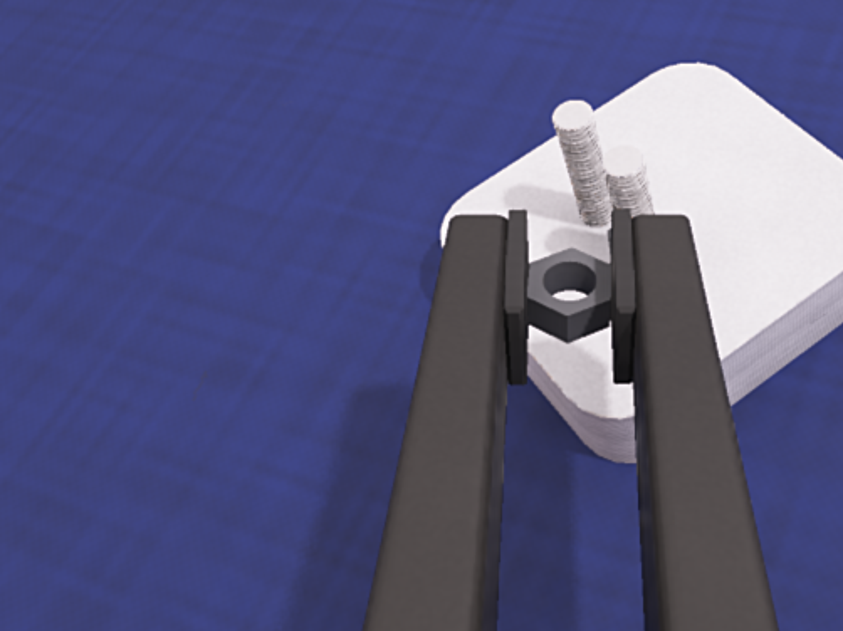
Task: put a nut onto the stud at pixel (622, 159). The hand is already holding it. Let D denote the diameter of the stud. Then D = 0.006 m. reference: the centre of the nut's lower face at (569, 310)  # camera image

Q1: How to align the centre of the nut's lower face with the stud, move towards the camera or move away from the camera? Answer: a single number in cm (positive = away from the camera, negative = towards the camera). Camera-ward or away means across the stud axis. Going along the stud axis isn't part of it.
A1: 2.61

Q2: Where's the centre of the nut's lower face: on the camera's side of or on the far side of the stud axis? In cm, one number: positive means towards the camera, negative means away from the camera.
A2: 2.61

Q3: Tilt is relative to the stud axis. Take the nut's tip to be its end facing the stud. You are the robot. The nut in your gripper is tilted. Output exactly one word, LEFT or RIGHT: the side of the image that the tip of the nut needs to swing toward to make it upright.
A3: RIGHT

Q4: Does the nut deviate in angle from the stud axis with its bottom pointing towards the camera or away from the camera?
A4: Towards

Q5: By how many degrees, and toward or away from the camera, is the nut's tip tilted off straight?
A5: 6 degrees, toward the camera.

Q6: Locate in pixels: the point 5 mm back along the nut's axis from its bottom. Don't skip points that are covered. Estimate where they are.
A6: (569, 281)

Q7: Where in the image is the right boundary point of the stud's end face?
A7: (642, 154)

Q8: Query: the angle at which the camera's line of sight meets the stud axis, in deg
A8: 43

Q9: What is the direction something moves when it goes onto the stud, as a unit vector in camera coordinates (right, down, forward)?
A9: [0.18, 0.61, 0.77]

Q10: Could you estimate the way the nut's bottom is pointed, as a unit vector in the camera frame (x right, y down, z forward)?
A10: [0.00, 0.72, 0.70]

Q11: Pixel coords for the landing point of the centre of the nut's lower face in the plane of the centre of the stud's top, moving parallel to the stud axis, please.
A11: (577, 333)

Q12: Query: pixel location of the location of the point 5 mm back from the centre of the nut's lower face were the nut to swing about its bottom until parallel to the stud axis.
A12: (561, 286)
